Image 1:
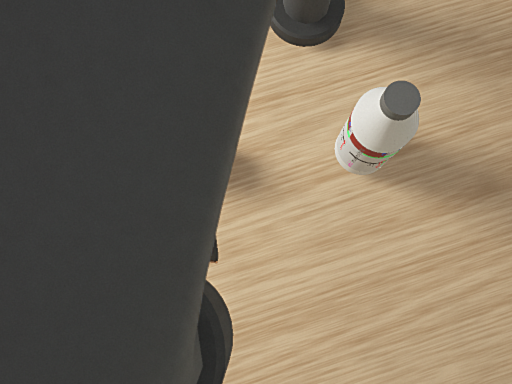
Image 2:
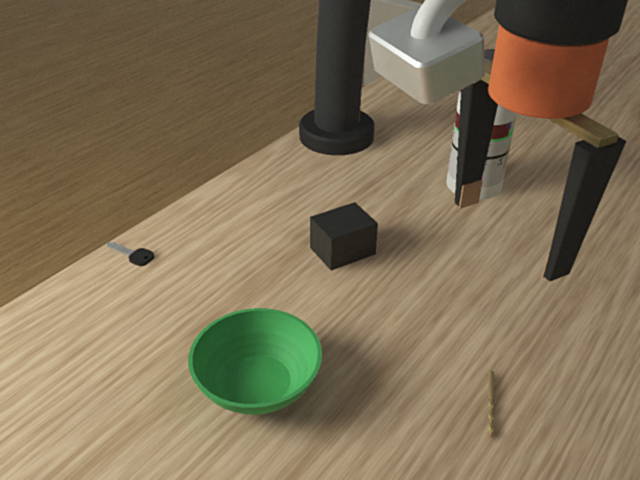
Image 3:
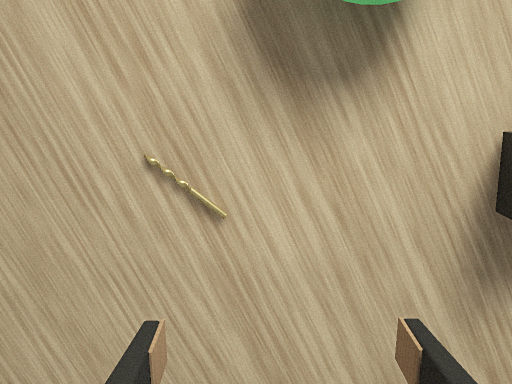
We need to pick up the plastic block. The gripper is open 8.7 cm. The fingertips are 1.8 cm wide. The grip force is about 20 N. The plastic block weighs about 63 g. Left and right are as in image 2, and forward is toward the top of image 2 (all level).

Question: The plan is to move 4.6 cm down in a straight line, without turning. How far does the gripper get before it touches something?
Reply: All the way
